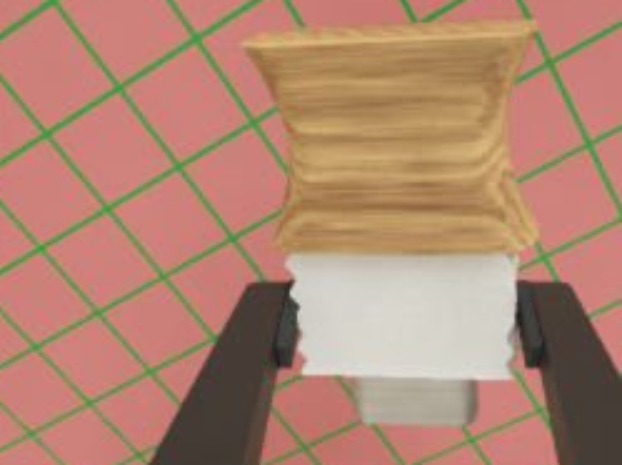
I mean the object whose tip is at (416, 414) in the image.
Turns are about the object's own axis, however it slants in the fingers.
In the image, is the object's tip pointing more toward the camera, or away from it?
away
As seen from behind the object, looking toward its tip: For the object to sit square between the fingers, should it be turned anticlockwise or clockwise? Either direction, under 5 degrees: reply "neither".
anticlockwise
